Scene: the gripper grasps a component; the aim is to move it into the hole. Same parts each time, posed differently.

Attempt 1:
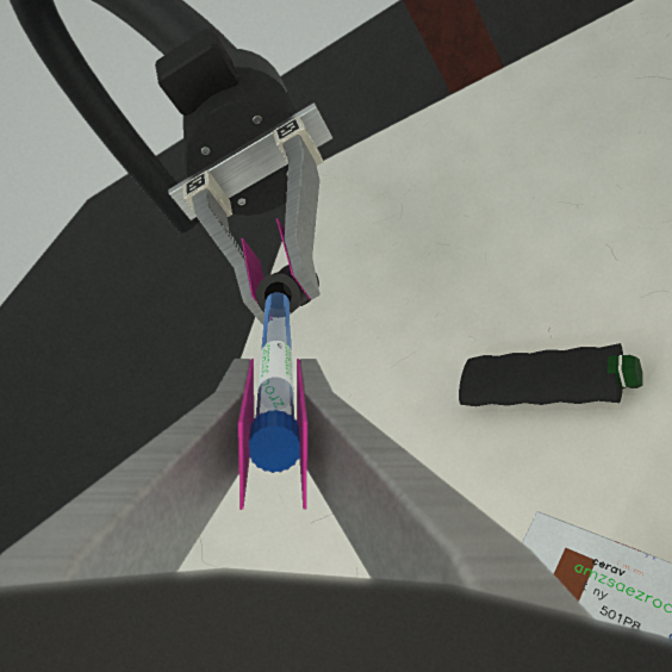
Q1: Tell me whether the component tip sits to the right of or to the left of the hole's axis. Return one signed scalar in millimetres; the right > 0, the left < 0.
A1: 2.3

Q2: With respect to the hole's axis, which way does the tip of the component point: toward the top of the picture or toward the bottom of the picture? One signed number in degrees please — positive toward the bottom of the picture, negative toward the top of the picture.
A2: -11

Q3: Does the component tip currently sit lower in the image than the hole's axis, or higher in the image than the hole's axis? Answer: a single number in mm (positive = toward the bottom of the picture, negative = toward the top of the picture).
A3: 1.4

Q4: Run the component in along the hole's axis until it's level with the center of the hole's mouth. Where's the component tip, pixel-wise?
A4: (283, 299)

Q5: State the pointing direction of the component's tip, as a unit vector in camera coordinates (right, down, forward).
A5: [-0.01, -0.30, 0.95]

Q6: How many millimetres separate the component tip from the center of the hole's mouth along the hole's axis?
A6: Hard to tell when looking along the axis: roughly 6 to 31 mm. A look from the side would settle it.

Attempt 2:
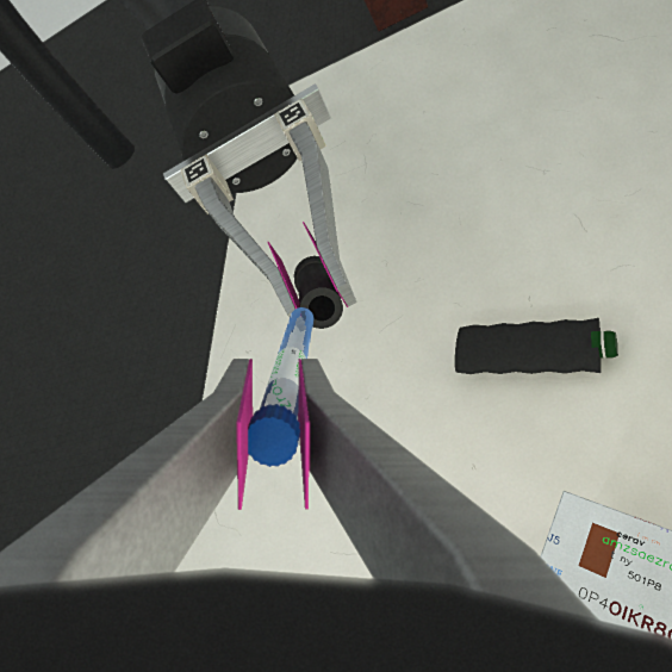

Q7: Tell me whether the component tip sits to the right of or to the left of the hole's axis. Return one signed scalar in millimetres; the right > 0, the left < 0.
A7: -8.6

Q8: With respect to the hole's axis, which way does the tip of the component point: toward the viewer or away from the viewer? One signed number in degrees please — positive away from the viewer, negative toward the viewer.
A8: 4

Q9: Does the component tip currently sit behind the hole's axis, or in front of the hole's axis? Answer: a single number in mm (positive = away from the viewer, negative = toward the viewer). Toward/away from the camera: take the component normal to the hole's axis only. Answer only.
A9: -4.5

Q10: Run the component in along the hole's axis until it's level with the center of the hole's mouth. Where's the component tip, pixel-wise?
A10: (300, 301)

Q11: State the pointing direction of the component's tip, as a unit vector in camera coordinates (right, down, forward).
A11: [0.09, -0.22, 0.97]

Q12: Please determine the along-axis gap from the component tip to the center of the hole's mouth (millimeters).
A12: 22.7 mm

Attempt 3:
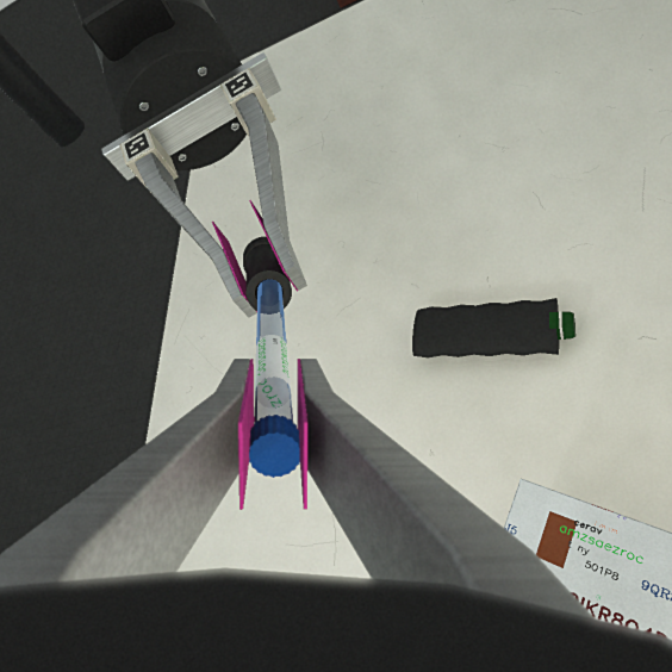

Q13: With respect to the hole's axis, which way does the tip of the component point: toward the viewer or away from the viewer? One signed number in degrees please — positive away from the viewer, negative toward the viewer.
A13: -3

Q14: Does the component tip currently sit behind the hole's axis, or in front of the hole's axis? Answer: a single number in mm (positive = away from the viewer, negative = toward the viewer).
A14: -3.9

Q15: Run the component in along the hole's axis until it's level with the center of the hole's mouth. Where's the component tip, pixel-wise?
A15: (268, 283)

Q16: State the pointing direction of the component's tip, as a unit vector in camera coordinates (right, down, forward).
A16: [-0.04, -0.36, 0.93]

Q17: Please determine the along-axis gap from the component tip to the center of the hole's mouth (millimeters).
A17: 8.7 mm

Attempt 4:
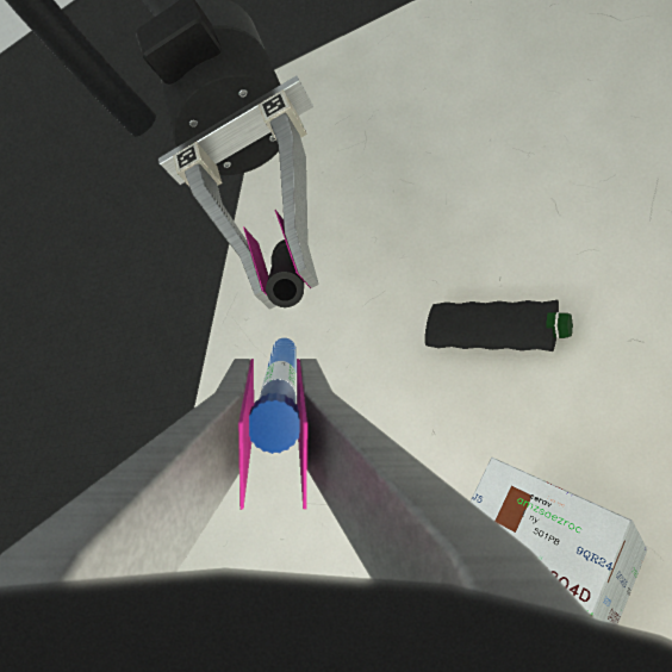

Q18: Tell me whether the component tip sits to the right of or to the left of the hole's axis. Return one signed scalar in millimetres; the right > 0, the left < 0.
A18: 3.8

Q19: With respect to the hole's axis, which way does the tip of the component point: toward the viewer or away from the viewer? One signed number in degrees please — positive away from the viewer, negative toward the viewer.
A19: 17

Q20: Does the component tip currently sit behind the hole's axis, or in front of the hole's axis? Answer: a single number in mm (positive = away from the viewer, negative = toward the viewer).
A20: 3.8

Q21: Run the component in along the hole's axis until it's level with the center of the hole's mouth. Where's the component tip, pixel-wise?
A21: (291, 298)

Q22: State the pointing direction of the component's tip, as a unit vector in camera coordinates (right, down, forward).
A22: [0.02, -0.07, 1.00]

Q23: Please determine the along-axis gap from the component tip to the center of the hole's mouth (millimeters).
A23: 56.2 mm

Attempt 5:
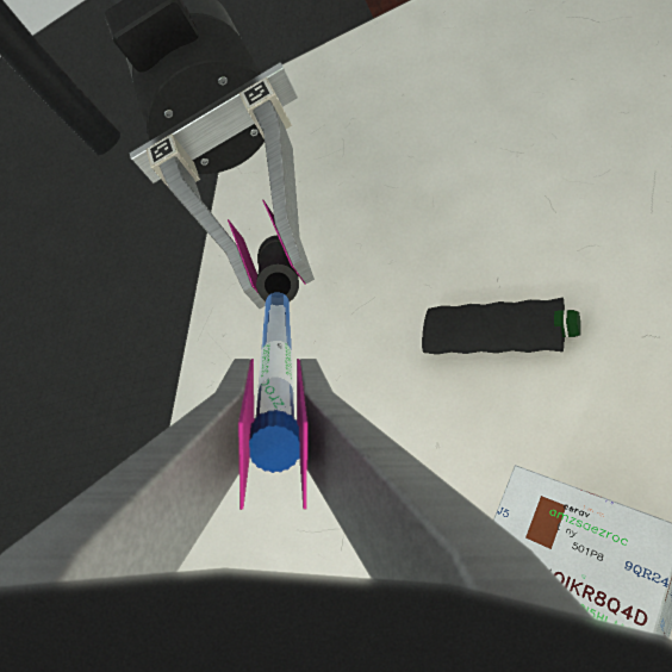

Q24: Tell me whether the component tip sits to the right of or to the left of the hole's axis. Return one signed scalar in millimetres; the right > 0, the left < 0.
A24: 0.0

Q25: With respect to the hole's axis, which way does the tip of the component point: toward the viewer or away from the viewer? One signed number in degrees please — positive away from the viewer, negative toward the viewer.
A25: 0

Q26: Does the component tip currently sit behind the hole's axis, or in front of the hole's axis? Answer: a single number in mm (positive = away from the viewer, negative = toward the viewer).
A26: 0.0

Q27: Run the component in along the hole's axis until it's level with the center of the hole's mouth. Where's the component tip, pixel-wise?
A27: (277, 285)

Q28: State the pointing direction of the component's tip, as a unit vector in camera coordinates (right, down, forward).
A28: [-0.01, -0.30, 0.95]

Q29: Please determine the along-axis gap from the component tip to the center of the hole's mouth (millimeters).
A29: 25.5 mm

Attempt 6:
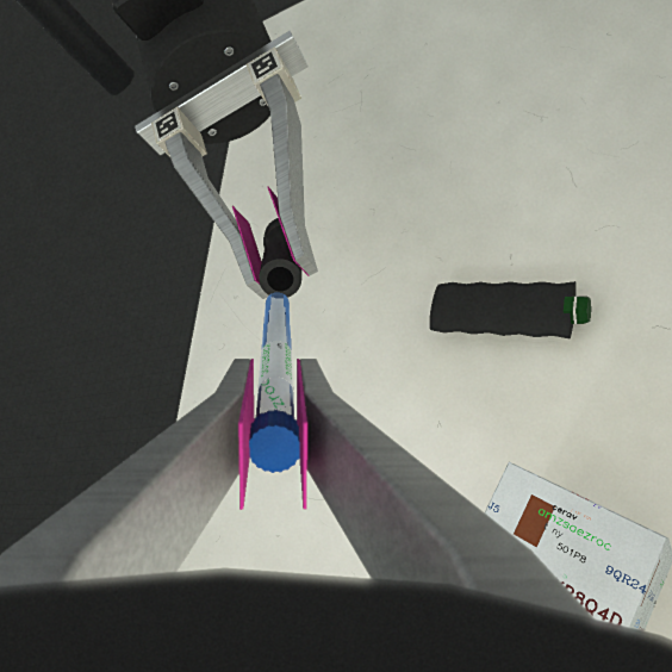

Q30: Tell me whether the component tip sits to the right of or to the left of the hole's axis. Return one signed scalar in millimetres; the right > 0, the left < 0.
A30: -0.1

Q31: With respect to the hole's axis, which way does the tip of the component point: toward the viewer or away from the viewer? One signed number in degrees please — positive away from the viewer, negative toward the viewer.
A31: 8

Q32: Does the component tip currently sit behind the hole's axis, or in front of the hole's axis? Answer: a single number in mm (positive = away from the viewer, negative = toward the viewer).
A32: -0.9

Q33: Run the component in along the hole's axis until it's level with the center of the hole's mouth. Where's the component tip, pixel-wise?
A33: (280, 277)

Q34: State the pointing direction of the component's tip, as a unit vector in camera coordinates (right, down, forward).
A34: [-0.01, -0.30, 0.95]

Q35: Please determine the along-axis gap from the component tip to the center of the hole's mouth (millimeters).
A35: 26.0 mm

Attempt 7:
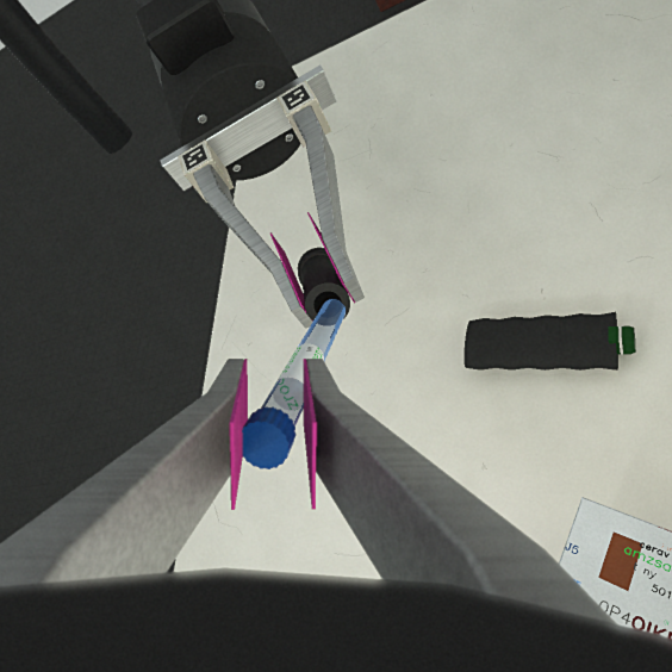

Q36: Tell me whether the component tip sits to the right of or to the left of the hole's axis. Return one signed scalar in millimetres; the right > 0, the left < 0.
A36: 1.9

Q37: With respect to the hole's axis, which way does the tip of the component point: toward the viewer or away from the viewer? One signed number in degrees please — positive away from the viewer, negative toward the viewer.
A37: 6

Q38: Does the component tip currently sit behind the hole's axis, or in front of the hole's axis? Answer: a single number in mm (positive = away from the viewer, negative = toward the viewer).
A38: -1.3

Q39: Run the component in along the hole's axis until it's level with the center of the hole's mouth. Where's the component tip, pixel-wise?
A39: (331, 300)

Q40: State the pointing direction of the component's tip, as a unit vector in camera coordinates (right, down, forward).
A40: [0.23, -0.26, 0.94]

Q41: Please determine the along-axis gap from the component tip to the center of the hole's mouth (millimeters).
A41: 11.8 mm

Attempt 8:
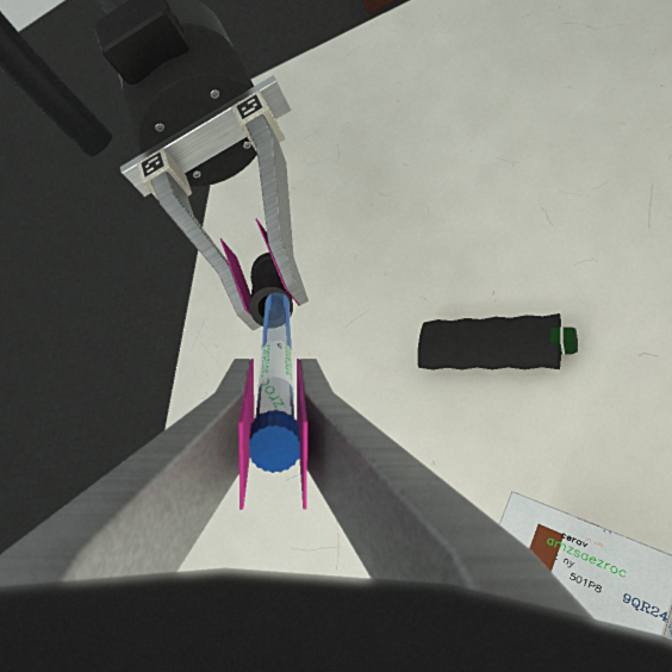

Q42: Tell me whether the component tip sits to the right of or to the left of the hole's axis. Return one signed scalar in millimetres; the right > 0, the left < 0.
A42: 2.4

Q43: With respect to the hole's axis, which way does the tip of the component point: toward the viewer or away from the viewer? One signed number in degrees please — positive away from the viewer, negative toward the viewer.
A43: 1

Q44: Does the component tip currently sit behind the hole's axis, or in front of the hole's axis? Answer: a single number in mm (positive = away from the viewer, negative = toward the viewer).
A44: -8.2

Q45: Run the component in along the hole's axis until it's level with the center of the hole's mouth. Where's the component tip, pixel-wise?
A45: (277, 289)

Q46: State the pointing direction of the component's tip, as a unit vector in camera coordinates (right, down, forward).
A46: [-0.01, -0.30, 0.95]

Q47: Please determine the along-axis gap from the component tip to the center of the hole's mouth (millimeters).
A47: 18.4 mm
